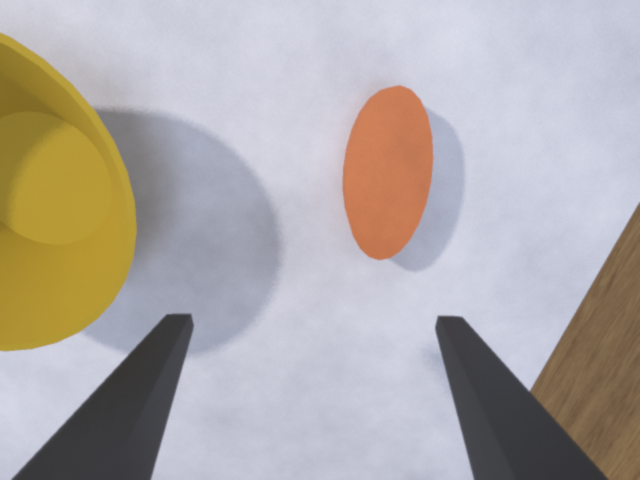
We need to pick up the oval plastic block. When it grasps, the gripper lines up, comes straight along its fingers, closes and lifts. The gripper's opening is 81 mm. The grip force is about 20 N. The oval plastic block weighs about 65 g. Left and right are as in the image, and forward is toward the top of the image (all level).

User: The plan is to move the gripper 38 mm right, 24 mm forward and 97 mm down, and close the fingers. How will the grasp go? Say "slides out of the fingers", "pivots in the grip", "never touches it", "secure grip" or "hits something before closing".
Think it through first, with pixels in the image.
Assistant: Open fingertips: [311, 190] and [459, 191]
Their height above the table: 12 mm
Way in: clear.
The fingers overlap it by 13 mm from their tips.
Width at the pads: 42 mm
Once gripped, the pads press on it head-on.
Weight: about 65 g
Center of mass: [384, 175]
The pads can hold that.
Answer: secure grip
